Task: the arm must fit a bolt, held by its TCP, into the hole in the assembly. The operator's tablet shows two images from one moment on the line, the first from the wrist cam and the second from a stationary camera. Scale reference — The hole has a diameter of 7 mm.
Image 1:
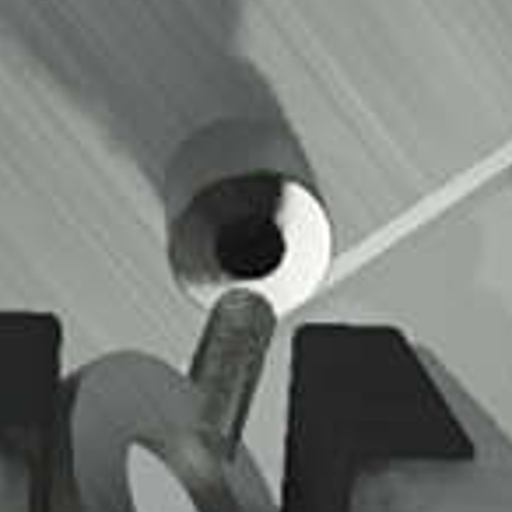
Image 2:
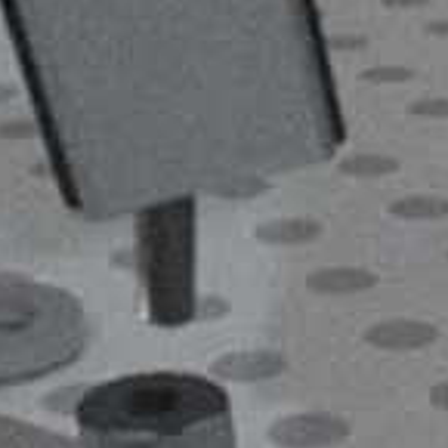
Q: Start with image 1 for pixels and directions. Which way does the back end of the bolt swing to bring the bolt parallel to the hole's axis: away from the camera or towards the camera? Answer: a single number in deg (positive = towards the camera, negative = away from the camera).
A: 2

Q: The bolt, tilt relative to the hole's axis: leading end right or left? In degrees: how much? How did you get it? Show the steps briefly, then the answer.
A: Leading end at (244, 314)
20 mm back along its center line: (201, 439)
If it were straight, that would be at (264, 423)
The difference has a component of 65.2 px left
At about 12.95 px/mm, that's 65.2 / 12.95 = 5.0 mm
Its back end leans asin(5.0 / 20) = 14° that way, so its leading end points right
Answer: Right, 14°

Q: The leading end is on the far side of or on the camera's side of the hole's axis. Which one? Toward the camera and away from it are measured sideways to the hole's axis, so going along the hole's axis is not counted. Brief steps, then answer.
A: Image 1: leading end at (244, 314), hole at (250, 248)
Image 2: leading end at (165, 313), hole at (152, 401)
Let g be the gap along the axis, d the offset away from image 1's camera, and s the offset to the right in image 1
s ≈ -1.7 mm
In image 1 it looks 5.7 mm out along the axis: 0.39 g + 0.92 d + 0.01 s = 5.7
In image 2 it looks 8.5 mm out along the axis: 0.91 g + 0.12 d + 0.39 s = 8.5
Solving: g = 9.8 mm, d = 2.1 mm
Answer: Far side
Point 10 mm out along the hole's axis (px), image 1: (259, 290)
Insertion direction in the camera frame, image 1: [0.03, -0.39, 0.92]
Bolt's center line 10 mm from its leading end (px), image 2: (165, 226)
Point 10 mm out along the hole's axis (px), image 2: (138, 309)
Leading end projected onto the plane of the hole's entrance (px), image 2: (178, 402)
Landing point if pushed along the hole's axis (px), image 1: (237, 272)

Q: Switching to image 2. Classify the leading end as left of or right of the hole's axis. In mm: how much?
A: Right, 2.6 mm

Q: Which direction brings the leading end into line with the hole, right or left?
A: Left
